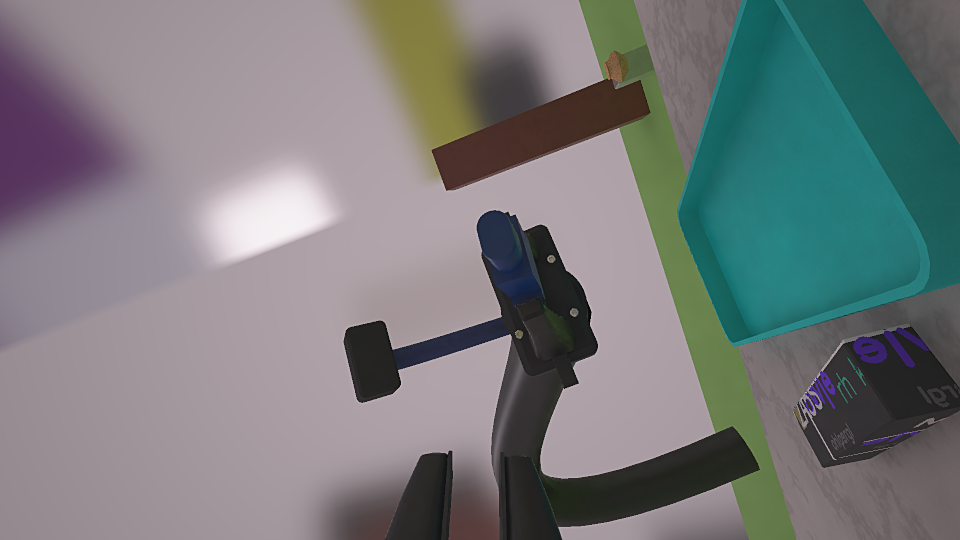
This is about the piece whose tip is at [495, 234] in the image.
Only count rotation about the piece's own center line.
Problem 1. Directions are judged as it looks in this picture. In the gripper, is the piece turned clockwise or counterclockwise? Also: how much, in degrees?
clockwise, 6 deg

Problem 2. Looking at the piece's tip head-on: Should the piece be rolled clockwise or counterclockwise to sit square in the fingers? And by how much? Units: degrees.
counterclockwise, 6 deg

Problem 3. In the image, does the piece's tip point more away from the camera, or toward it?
toward

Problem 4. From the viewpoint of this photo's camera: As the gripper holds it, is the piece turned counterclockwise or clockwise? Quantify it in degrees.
clockwise, 6 deg
